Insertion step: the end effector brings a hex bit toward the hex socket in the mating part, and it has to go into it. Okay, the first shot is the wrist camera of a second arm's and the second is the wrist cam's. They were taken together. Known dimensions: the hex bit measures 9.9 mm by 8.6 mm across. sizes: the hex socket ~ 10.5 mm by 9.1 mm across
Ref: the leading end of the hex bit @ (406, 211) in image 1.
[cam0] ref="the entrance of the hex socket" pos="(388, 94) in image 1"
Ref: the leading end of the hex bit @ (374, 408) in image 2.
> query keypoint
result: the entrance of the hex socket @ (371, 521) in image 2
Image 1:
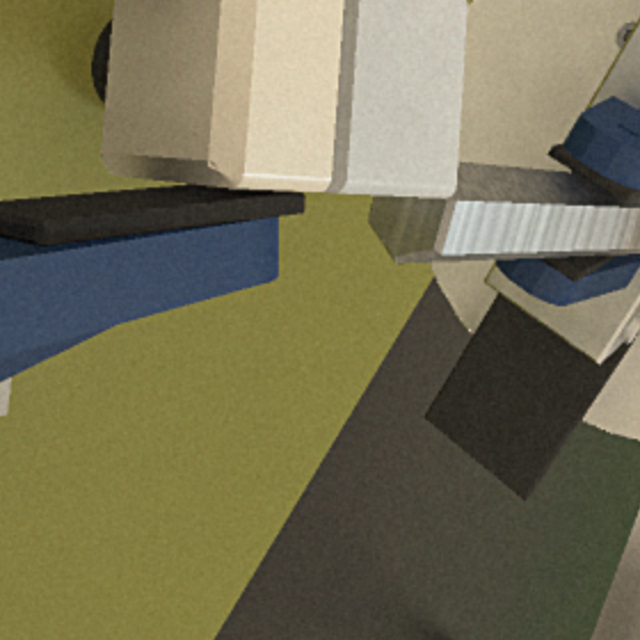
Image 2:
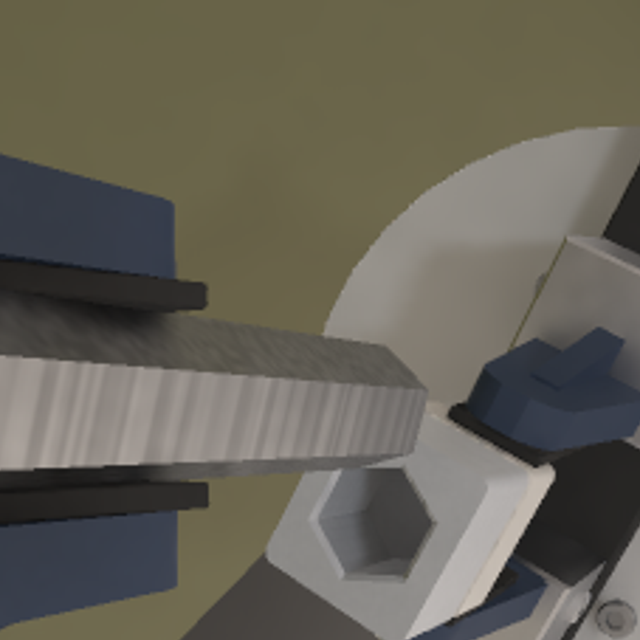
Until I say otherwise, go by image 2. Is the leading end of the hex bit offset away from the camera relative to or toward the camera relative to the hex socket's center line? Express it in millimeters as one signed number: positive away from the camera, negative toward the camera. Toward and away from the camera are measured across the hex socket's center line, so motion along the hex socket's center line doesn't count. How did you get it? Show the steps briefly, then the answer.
Image 2: tip at (374, 408), hex socket at (371, 521)
Image 1: tip at (406, 211), hex socket at (388, 94)
Let g be the gap along the axis, d the offset away from image 2's camera, and s the offset downward in image 2
s ≈ -9.1 mm
In image 2 it looks -2.3 mm out along the axis: 0.38 g + 0.92 d + 0.11 s = -2.3
In image 1 it looks 3.3 mm out along the axis: 0.63 g - 0.68 d + 0.38 s = 3.3
Solving: g = 6.4 mm, d = -4.0 mm
Answer: -4.0
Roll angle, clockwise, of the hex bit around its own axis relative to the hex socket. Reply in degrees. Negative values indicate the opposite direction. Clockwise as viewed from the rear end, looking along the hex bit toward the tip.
-14
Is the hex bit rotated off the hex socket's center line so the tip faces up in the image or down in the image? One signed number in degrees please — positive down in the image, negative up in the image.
1
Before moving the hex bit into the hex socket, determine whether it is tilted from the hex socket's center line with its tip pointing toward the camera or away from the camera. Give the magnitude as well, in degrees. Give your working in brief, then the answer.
Tip at (374, 408)
30 mm back along its center line: (160, 399)
If it were straight, that would be at (176, 408)
The difference has a component of 14.0 px away from the camera
At about 15.14 px/mm, that's 14.0 / 15.14 = 0.9 mm
Its rear end leans asin(0.9 / 30) = 2° that way, so its tip points toward the camera
Answer: 2 degrees toward
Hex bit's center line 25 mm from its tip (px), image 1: (542, 214)
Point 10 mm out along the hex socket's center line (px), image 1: (457, 106)
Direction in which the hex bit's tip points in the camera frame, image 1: [-0.68, -0.10, -0.72]
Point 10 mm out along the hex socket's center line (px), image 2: (322, 532)
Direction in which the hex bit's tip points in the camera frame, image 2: [0.53, -0.02, 0.85]
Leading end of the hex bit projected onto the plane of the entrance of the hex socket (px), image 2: (402, 407)
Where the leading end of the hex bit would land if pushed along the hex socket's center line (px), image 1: (359, 209)
